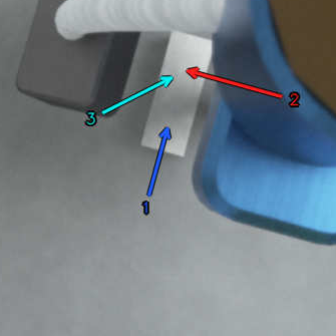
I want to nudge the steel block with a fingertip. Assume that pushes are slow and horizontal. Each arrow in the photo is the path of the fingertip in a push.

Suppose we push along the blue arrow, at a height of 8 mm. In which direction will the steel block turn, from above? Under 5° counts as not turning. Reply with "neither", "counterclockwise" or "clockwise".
neither
